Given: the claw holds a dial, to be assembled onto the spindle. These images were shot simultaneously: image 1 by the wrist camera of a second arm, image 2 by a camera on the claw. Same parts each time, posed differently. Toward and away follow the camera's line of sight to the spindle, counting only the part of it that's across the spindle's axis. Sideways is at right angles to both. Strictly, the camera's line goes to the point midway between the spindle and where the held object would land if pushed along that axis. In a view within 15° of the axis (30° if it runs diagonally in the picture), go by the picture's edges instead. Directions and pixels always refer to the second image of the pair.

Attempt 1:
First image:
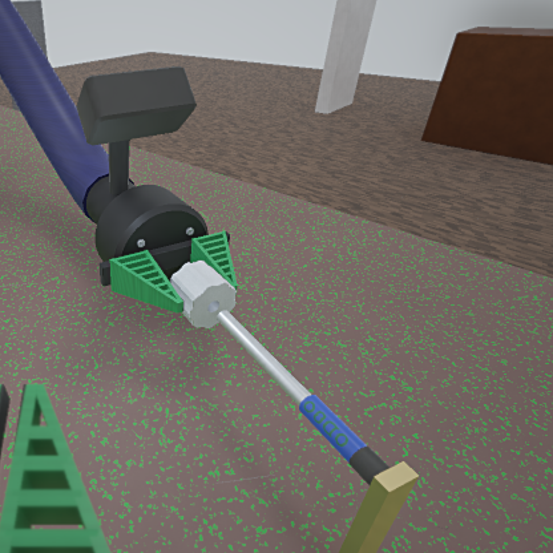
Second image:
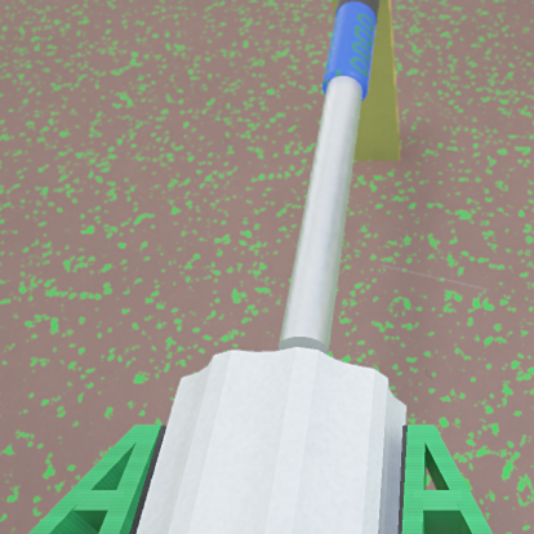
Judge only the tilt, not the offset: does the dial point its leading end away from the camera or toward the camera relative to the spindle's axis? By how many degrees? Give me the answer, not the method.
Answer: 0 deg

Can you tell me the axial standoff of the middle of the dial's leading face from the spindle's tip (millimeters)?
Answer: 8

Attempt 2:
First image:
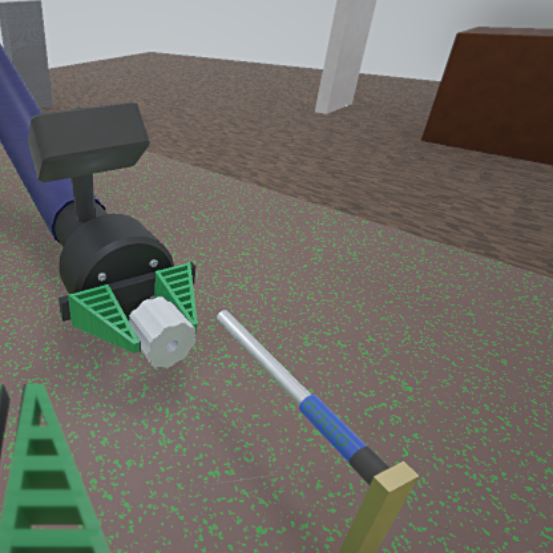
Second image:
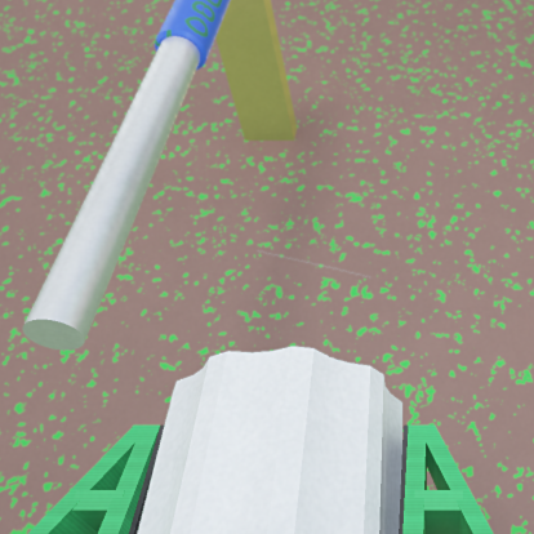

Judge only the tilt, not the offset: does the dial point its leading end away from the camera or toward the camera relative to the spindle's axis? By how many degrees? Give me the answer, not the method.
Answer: 1 deg away

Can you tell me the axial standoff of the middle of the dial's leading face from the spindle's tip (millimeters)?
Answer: 3

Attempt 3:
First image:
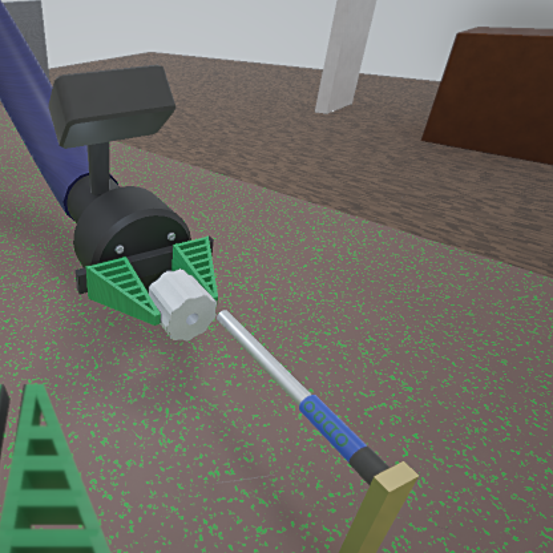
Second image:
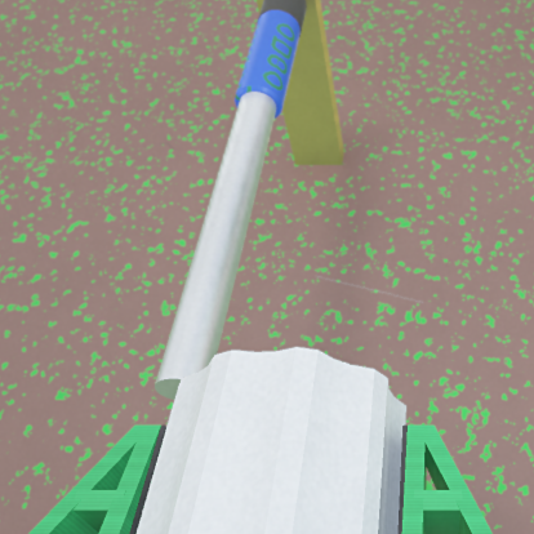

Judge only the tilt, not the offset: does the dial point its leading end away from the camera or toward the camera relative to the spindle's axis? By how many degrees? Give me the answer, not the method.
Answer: 2 deg away

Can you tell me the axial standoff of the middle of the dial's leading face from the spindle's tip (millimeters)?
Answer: 3
